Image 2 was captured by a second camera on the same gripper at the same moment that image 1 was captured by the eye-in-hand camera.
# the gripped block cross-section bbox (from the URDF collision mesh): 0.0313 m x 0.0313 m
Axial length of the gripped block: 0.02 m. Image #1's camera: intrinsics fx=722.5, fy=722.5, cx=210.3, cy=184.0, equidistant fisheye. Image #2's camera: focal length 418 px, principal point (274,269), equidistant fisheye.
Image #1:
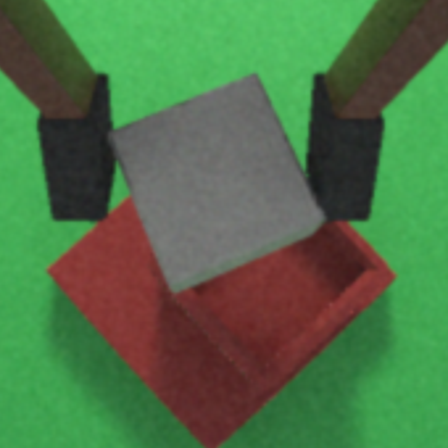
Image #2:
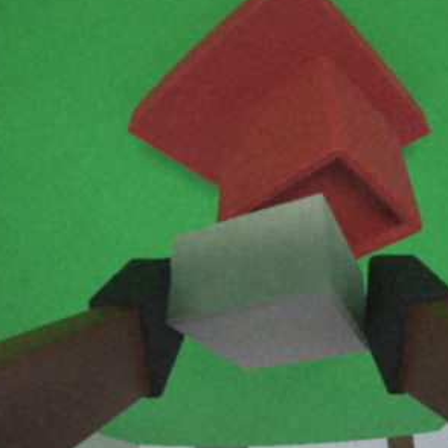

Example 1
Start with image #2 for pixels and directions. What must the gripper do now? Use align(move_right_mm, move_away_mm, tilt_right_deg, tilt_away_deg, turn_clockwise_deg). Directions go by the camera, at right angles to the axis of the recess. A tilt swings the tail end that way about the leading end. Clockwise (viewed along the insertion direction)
align(11.8, 14.1, 0, 0, -19)
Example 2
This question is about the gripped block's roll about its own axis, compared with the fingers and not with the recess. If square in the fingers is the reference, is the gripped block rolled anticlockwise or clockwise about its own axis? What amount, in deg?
anticlockwise, 23.2°
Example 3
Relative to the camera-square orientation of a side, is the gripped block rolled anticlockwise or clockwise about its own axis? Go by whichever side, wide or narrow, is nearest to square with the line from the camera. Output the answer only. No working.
anticlockwise
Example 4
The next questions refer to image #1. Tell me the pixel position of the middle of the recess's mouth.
(269,266)
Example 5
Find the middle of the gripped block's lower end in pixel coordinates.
(213,196)
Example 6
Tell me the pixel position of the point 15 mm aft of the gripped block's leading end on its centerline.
(214,180)
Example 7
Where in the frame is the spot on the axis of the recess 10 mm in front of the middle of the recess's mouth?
(273,261)
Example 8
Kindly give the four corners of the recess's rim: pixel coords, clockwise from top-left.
(168,262), (272,168), (368,269), (266,367)
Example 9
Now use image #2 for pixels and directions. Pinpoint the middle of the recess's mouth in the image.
(323,226)
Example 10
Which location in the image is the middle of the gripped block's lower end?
(275,252)
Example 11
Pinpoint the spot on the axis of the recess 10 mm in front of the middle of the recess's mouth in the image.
(326,258)
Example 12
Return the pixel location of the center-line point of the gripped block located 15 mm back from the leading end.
(276,315)
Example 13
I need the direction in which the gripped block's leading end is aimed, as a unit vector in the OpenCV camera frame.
[-0.01, -0.86, 0.51]
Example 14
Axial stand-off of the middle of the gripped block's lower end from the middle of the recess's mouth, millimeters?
16.4 mm
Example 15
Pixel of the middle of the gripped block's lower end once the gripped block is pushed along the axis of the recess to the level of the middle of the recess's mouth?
(274,195)
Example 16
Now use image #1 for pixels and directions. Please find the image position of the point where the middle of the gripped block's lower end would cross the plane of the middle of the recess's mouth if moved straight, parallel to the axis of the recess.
(213,211)
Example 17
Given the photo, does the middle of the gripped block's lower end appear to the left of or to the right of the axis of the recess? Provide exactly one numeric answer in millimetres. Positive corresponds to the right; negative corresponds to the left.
-13.0
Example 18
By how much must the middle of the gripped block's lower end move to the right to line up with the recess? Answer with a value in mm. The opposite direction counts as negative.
13.0
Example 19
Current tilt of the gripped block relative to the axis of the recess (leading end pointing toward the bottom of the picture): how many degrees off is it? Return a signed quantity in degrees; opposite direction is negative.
0.0
